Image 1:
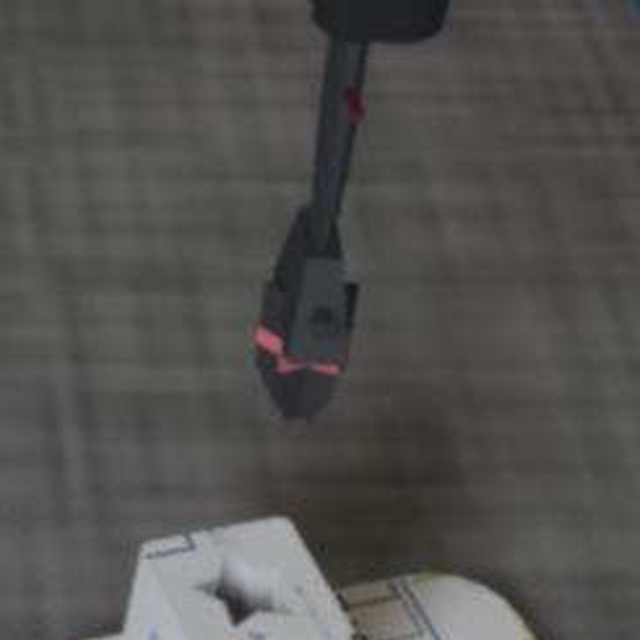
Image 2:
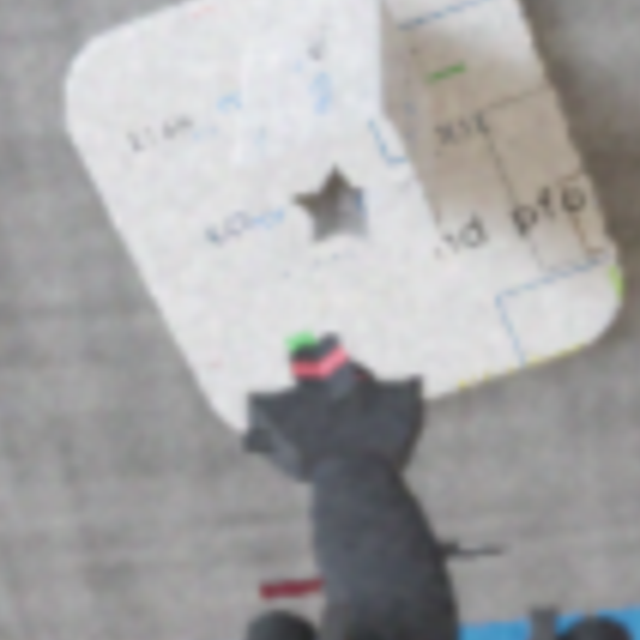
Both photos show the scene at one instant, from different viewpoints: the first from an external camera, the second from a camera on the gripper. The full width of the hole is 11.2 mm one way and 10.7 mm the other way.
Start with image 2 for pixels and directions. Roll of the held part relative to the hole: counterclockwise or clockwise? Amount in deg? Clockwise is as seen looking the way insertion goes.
clockwise, 21°

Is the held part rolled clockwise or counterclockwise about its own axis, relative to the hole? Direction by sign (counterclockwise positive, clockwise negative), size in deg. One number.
-21

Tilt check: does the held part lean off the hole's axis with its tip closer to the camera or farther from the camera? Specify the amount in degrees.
farther, 4°

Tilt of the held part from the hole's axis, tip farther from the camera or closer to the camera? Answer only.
farther
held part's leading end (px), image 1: (296, 411)
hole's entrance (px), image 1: (245, 589)
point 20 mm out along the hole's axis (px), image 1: (281, 457)
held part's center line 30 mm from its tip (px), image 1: (334, 138)
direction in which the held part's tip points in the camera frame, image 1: [0.01, 0.77, 0.64]
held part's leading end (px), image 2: (319, 351)
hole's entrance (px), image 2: (338, 208)
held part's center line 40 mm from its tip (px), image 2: (390, 597)
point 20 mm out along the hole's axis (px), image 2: (338, 307)
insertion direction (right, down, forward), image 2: [-0.03, -0.43, 0.90]
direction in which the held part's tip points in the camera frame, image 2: [-0.18, -0.36, 0.91]
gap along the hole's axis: 28.2 mm
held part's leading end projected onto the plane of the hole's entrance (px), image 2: (321, 207)
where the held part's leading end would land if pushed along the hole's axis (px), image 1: (245, 602)
